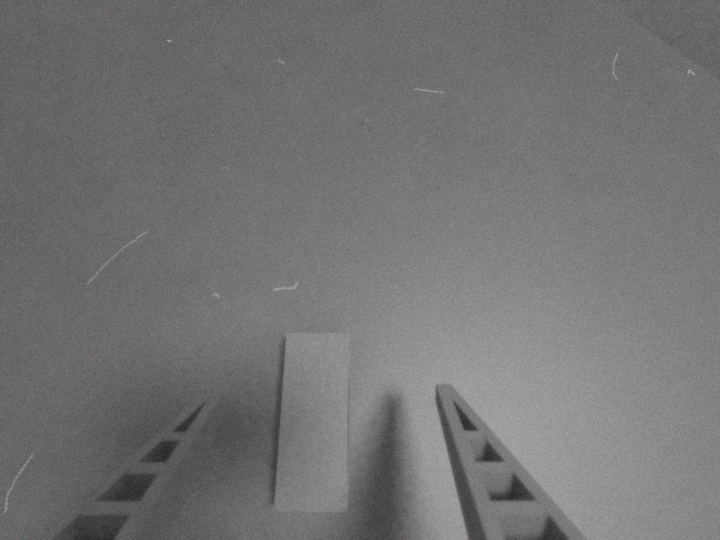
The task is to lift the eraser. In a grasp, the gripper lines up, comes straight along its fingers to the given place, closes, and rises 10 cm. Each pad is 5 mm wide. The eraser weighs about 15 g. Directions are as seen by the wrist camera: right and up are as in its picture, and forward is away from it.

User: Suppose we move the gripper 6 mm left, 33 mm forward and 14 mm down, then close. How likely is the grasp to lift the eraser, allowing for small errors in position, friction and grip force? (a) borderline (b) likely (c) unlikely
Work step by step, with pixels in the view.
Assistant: Open fingertips: (240, 403) and (403, 403)
Their height above the table: 7 mm
Way in: clear.
The fingers overlap it by 10 mm from their tips.
Width at the pads: 23 mm
Once gripped, the pads press on it head-on.
Weight: about 15 g
Center of mass: (316, 416)
The pads can hold that.
Answer: b

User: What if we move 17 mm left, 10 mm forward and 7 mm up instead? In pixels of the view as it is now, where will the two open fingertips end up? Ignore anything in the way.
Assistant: (184, 360) and (375, 359)

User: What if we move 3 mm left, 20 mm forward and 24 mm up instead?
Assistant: (236, 304) and (415, 303)
